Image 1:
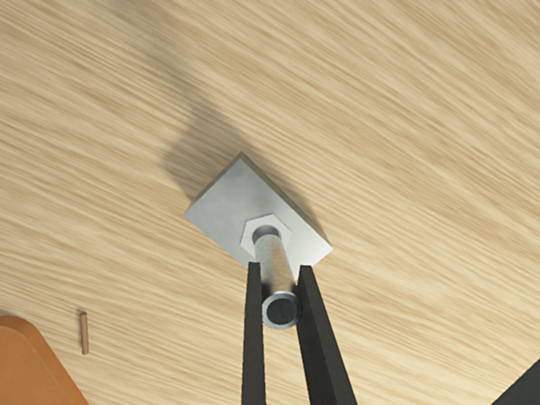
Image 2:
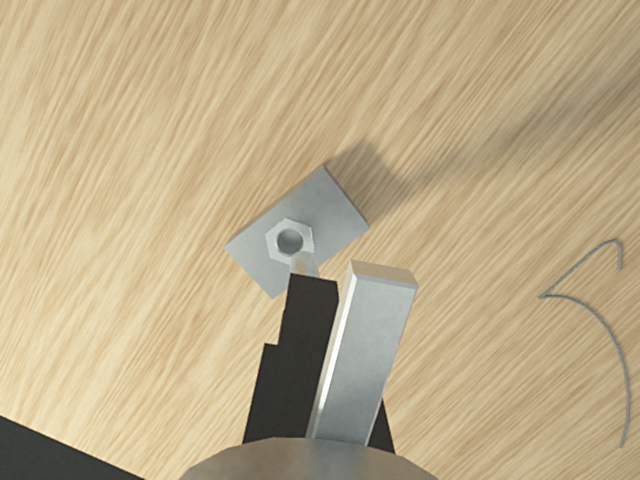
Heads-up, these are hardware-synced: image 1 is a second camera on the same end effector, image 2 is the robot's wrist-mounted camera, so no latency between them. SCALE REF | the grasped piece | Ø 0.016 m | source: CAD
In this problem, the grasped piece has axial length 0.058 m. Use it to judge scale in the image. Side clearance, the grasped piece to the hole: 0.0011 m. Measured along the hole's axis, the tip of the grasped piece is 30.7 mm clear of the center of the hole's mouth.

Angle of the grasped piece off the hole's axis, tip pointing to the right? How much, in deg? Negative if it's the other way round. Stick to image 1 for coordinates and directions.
-2.0

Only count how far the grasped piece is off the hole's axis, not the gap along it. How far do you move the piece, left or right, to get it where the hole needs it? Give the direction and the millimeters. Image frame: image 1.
1.3 mm left

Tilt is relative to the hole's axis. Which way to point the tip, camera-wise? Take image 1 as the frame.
Toward the camera.

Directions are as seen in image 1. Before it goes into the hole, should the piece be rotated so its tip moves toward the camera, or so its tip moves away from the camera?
It should be rotated so its tip moves toward the camera.

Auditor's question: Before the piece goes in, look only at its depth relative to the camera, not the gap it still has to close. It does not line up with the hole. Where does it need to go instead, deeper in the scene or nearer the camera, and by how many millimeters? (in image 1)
Deeper in the scene, 9.8 mm
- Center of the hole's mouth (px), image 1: [265, 238]
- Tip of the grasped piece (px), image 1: [269, 248]
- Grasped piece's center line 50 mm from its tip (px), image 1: [279, 299]
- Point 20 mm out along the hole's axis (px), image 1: [267, 254]
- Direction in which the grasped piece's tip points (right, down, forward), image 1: [-0.08, -0.25, 0.97]
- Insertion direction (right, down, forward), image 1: [-0.05, -0.34, 0.94]
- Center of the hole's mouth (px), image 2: [290, 242]
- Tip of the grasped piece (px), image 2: [303, 263]
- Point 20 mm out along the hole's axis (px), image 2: [287, 254]
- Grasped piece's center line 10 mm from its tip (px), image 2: [304, 270]
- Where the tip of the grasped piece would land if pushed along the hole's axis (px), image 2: [304, 244]
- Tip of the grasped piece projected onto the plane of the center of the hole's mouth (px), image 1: [266, 224]

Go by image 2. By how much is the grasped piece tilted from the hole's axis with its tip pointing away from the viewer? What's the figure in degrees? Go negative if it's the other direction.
-1.2

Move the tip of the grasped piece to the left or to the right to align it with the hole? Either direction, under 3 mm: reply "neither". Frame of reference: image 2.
Left

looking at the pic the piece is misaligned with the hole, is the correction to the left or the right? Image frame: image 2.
to the left
